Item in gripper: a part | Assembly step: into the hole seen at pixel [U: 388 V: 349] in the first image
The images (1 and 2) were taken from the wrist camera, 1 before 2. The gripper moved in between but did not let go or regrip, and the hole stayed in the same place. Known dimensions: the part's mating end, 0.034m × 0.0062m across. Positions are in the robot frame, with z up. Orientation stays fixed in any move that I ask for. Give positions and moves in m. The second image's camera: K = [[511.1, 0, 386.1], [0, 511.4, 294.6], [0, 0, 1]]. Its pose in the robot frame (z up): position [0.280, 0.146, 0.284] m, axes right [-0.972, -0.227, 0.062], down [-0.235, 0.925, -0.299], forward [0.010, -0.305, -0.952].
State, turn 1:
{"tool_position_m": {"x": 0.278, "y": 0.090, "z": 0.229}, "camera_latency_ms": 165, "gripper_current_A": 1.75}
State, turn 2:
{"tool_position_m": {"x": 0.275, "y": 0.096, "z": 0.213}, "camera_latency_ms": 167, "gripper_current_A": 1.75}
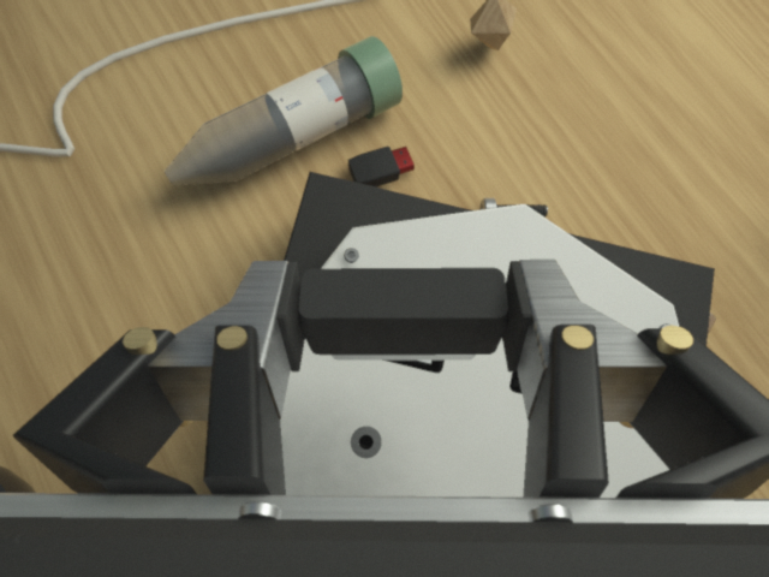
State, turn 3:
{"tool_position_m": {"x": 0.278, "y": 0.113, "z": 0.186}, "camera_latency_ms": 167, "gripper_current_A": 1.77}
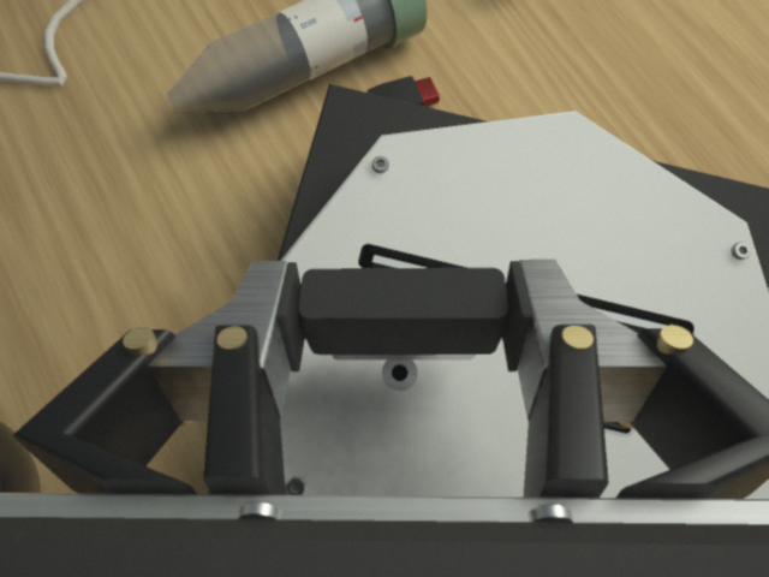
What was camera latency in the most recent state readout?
167 ms

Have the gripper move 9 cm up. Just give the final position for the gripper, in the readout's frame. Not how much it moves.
{"x": 0.278, "y": 0.113, "z": 0.276}

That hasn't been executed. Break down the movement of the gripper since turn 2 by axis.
{"x": 0.003, "y": 0.017, "z": -0.027}

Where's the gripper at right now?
{"x": 0.278, "y": 0.113, "z": 0.186}
